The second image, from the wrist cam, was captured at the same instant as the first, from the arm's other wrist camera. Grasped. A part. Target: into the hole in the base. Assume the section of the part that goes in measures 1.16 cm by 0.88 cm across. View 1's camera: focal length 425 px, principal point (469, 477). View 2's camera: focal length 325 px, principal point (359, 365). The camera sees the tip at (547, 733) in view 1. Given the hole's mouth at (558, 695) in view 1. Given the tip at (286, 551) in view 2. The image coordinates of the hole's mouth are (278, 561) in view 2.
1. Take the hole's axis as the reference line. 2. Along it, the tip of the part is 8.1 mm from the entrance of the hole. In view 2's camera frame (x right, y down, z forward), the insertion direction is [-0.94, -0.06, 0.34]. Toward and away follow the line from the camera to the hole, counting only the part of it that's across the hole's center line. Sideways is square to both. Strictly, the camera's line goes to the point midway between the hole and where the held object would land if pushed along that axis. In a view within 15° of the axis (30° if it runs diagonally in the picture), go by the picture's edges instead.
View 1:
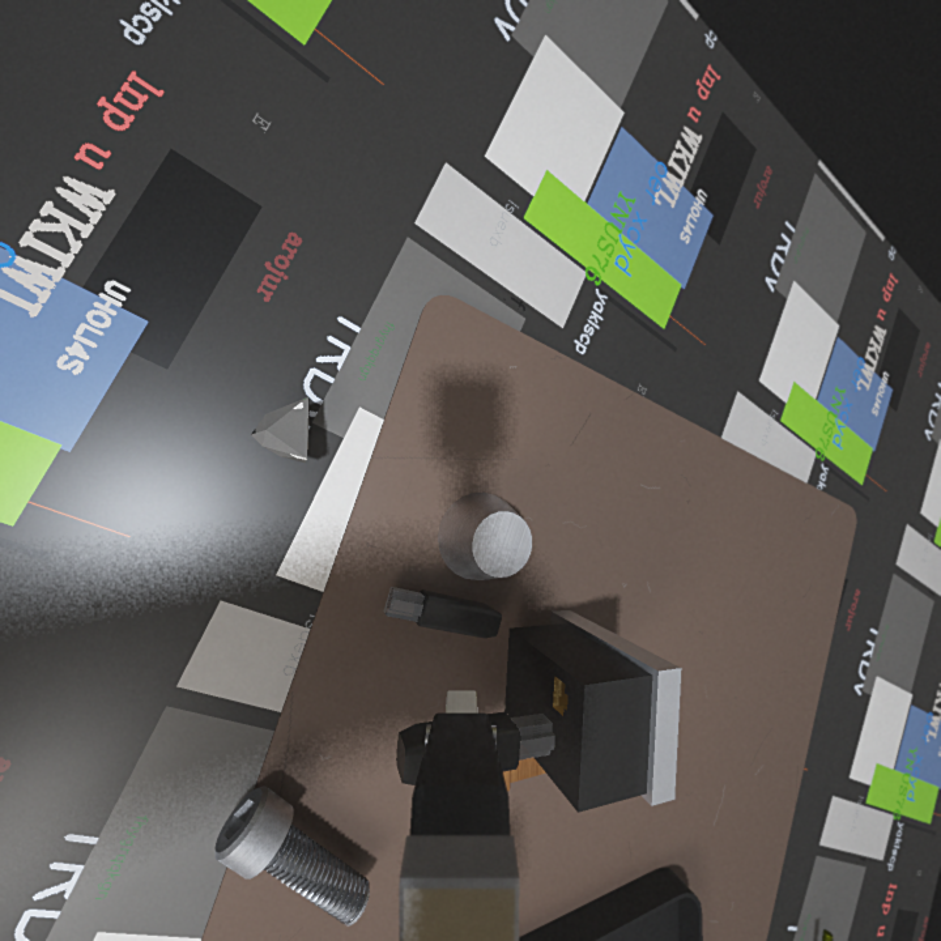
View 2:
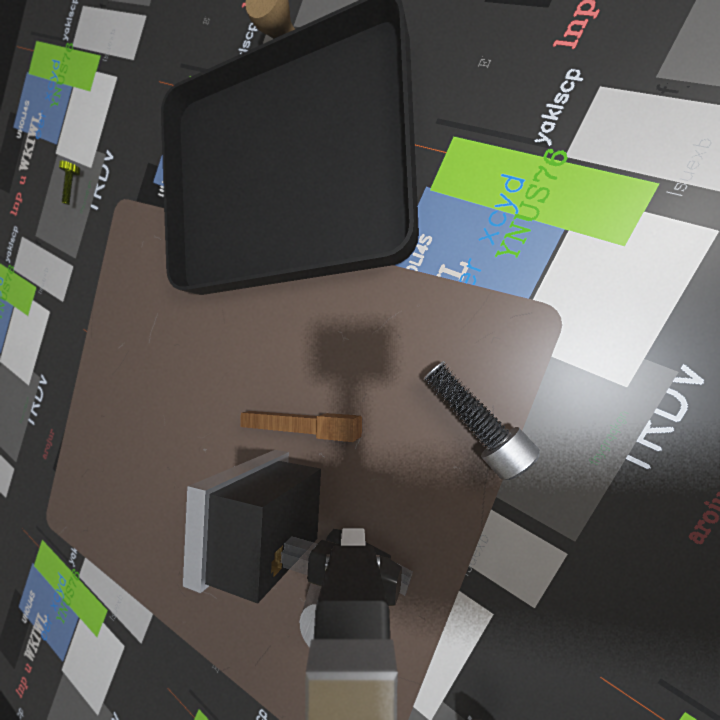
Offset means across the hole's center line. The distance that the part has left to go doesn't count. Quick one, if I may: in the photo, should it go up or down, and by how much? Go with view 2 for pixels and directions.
Down, 5.0 mm

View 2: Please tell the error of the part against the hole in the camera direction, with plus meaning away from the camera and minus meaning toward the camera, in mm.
-10.5 mm

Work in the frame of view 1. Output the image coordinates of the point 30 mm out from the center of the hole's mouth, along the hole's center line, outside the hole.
(488, 706)

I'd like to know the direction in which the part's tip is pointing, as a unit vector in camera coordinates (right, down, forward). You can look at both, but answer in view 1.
[0.93, 0.07, 0.35]

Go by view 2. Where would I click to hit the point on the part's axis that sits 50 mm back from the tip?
(387, 582)

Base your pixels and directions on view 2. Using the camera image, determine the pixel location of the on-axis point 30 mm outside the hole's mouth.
(331, 577)

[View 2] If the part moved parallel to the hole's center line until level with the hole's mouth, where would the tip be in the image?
(272, 547)

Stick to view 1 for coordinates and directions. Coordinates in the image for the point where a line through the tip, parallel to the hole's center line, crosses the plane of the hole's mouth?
(565, 730)
